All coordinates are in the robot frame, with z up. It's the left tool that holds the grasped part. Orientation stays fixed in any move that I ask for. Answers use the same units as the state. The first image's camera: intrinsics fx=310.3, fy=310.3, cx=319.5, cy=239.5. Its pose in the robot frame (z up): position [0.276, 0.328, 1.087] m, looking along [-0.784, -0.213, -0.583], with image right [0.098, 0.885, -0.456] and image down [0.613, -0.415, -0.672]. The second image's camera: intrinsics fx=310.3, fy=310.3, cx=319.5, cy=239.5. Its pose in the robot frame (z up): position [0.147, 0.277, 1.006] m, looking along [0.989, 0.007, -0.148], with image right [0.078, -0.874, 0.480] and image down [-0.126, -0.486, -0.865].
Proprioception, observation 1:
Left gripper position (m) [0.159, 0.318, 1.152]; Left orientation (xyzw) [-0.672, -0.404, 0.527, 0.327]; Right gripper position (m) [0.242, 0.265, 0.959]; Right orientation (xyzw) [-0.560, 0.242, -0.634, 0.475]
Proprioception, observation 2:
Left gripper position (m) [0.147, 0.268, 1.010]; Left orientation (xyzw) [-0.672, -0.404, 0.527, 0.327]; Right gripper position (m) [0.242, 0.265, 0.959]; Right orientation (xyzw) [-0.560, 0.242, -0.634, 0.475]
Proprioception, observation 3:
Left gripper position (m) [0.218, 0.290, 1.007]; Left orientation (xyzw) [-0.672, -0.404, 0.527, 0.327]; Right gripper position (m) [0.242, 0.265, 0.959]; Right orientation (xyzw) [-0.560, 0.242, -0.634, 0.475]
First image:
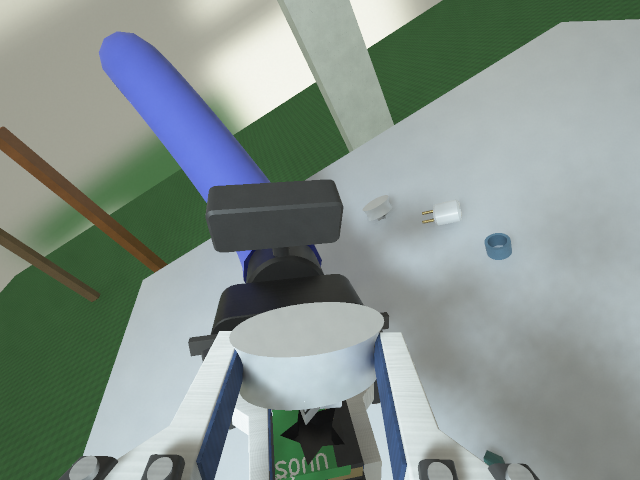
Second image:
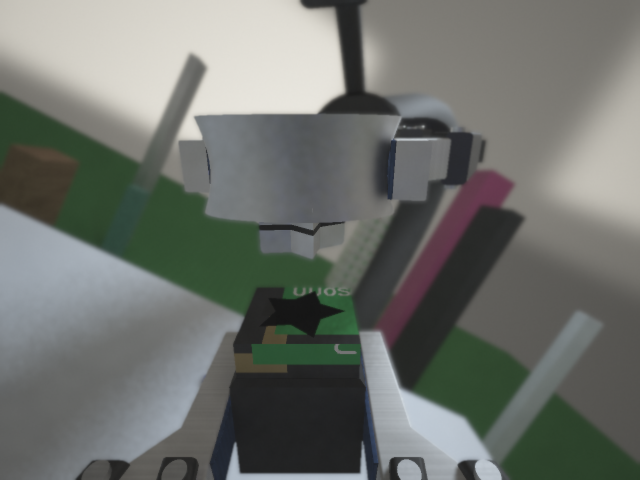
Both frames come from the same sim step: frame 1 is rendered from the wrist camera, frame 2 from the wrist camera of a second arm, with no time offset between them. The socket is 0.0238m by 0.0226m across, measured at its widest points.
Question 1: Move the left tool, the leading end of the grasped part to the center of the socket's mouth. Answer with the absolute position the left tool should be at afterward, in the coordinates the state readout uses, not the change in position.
[0.222, 0.281, 0.990]
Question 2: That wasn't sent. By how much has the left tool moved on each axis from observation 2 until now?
[0.071, 0.022, -0.003]
